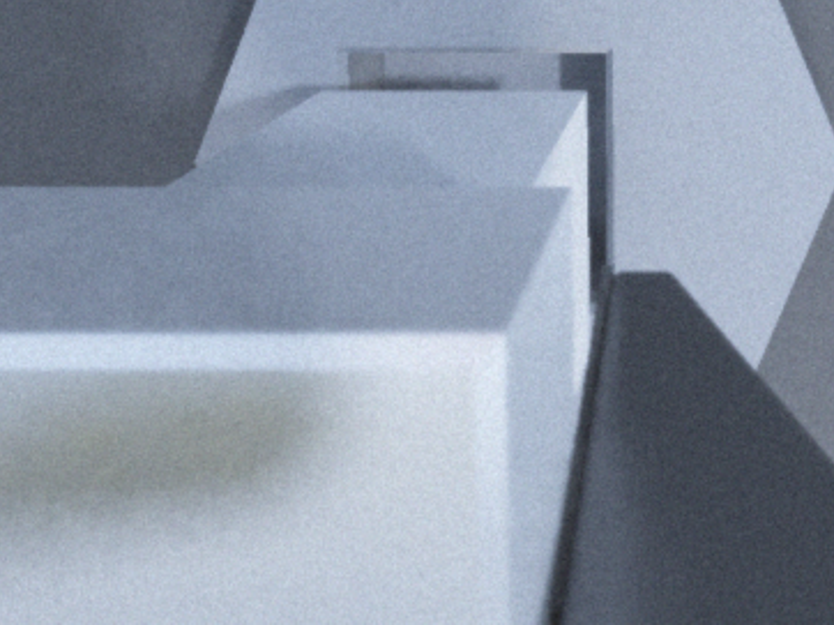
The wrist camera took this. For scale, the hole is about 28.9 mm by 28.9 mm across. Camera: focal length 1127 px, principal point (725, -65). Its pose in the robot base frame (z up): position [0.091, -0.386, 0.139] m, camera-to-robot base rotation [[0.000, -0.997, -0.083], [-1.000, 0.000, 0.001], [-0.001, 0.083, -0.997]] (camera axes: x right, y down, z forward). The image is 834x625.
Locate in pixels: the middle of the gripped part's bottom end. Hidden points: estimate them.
(456, 220)
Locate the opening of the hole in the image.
(477, 182)
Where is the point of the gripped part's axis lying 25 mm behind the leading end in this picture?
(382, 324)
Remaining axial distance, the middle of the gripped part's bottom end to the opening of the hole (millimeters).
10 mm
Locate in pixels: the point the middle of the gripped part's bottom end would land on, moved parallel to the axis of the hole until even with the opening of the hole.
(478, 189)
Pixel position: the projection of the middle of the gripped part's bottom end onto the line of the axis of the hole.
(454, 212)
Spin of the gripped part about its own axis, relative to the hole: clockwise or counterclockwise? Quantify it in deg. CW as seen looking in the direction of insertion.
0 degrees
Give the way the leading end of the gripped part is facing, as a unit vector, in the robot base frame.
[0.00, 0.00, -1.00]
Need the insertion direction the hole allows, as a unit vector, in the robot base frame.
[0.00, 0.00, -1.00]
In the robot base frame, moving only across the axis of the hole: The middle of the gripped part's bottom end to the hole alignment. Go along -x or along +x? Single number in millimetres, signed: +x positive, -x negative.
1
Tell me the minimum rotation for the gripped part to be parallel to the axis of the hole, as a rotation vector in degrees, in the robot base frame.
[0, 0, 0]
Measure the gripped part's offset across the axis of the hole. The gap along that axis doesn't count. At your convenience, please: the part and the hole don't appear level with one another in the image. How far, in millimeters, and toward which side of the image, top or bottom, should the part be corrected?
Toward the top, 1 mm
